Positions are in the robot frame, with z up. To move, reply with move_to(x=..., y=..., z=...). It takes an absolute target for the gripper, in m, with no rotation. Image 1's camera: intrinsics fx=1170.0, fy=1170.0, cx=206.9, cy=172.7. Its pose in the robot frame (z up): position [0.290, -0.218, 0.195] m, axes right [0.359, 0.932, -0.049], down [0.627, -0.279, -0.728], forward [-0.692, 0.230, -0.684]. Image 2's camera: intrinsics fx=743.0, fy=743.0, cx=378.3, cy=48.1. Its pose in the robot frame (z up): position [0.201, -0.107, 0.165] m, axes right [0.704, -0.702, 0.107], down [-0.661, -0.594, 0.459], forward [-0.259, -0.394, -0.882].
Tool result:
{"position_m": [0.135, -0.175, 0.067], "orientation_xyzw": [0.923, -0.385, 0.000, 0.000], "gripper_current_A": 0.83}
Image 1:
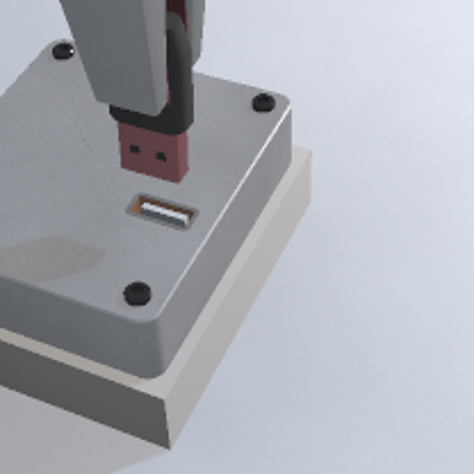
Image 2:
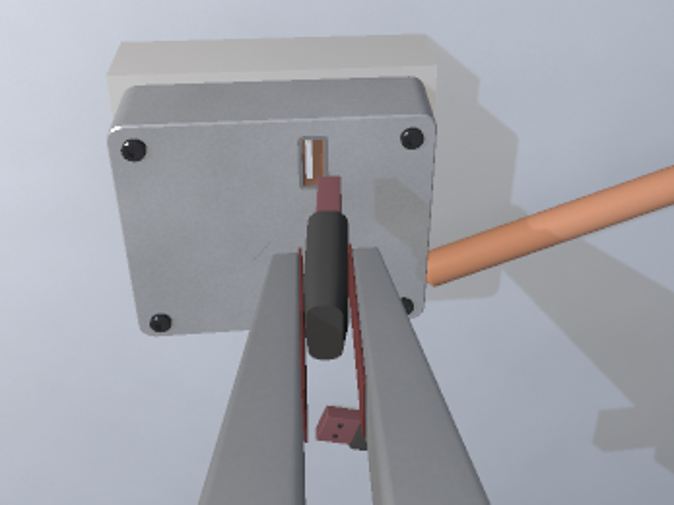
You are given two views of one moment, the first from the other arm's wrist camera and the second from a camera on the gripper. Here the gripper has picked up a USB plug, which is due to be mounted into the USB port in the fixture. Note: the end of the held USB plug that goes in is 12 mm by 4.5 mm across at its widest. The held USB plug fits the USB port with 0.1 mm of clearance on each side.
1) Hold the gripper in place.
move_to(x=0.135, y=-0.175, z=0.067)
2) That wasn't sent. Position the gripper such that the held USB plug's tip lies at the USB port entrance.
move_to(x=0.132, y=-0.174, z=0.053)
